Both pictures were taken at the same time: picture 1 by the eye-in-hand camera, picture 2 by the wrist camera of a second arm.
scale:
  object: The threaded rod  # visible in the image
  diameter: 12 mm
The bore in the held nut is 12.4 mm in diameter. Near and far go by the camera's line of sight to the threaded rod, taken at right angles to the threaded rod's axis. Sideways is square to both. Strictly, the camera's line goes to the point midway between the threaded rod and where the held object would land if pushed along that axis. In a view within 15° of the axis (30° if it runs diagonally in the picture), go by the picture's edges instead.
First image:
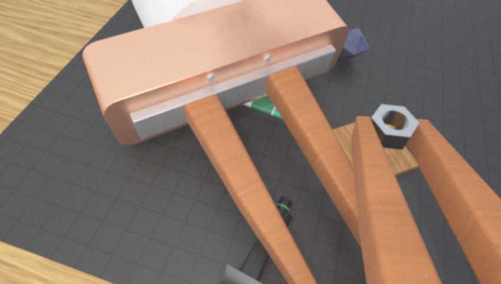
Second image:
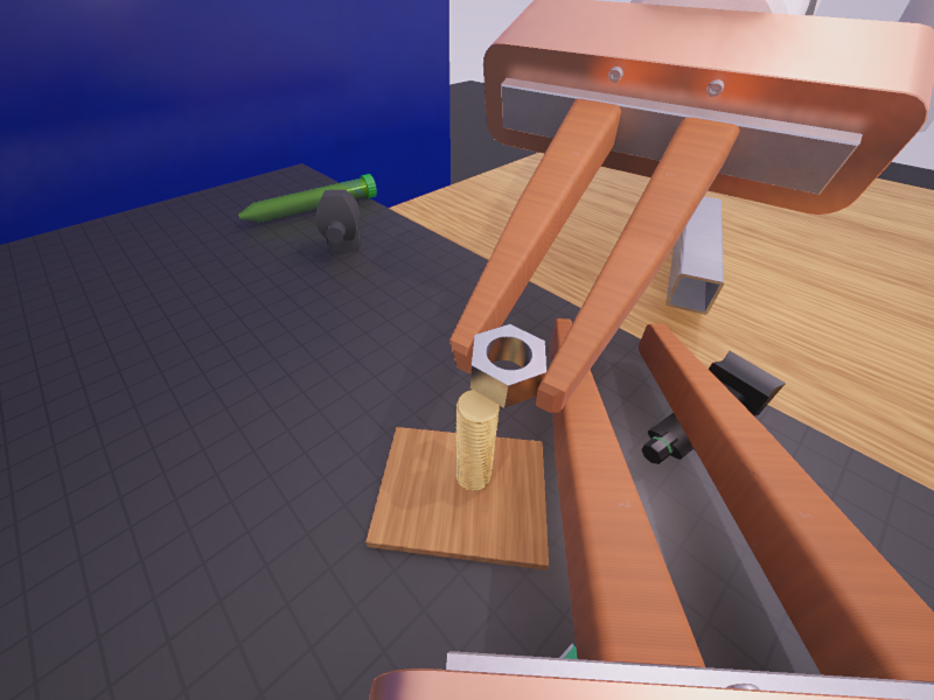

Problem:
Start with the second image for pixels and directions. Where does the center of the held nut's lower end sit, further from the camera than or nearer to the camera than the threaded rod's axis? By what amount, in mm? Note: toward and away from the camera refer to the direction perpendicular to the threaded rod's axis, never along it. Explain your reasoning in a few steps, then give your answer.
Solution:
The second image: leading end at (505, 376), threaded rod at (477, 404)
The first image: leading end at (388, 133), threaded rod at (387, 118)
Let g be the gap along the axis, d the offset away from the second image's camera, and s the offset to the right in the second image
s ≈ 6.8 mm
In the second image it looks 8.5 mm out along the axis: 0.62 g + 0.78 d - 0.04 s = 8.5
In the first image it looks -6.4 mm out along the axis: 0.71 g - 0.4 d - 0.58 s = -6.4
Solving: g = 2.0 mm, d = 9.7 mm
=> further, 9.7 mm
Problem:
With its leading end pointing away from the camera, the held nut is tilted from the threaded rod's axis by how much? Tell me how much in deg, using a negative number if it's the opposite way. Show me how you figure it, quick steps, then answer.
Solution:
Leading end at (505, 376)
10 mm back along its center line: (509, 353)
If it were straight, that would be at (508, 351)
The difference has a component of 1.5 px nearer to the camera
At about 2.57 px/mm, that's 1.5 / 2.57 = 0.6 mm
Its tail end leans asin(0.6 / 10) = 3° that way, so its leading end points further from the camera
=> 3
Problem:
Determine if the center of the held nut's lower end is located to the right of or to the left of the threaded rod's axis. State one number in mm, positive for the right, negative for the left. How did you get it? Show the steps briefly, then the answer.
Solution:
Leading end at (505, 376), threaded rod at (477, 404)
Gap along the axis ≈ 2.0 mm
Pushed straight on, it lands at (504, 381)
Its miss has a component of 24.4 px to the right
Scale that way ≈ 3.57 px/mm
Offset = 24.4 / 3.57 = 6.8 mm
=> 6.8
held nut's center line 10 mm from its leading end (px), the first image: (395, 120)
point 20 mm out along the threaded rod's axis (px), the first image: (403, 91)
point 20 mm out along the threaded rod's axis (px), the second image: (481, 352)
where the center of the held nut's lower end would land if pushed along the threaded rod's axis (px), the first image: (386, 136)
